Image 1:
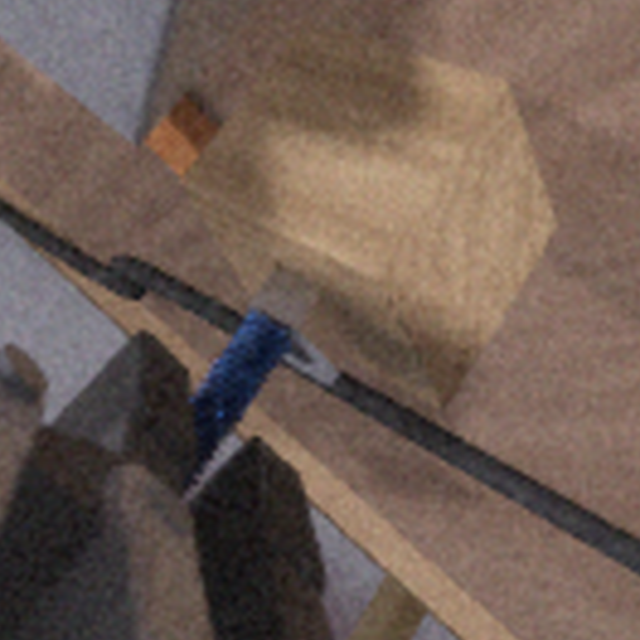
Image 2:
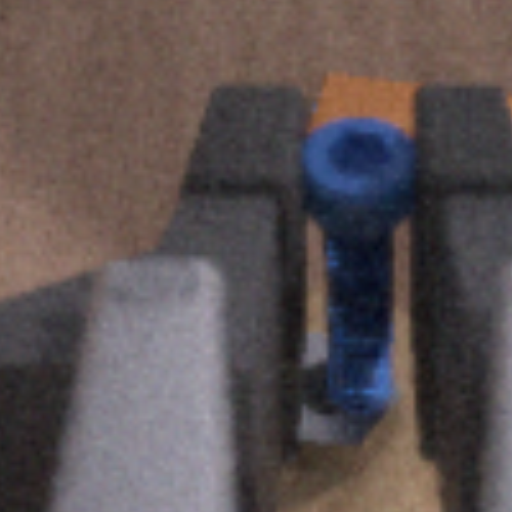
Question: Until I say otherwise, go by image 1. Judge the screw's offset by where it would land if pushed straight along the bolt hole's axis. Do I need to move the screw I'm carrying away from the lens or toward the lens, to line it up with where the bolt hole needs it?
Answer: I need to move it away from the lens.
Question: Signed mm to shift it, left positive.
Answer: -2.5 mm
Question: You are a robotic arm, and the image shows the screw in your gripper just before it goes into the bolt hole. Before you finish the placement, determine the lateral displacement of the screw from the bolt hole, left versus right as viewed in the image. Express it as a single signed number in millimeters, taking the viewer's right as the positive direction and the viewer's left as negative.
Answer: -2.5 mm
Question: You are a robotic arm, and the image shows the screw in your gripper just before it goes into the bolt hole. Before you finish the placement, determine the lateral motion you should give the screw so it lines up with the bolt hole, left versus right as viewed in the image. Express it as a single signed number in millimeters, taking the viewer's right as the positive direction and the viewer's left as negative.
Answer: +2.5 mm
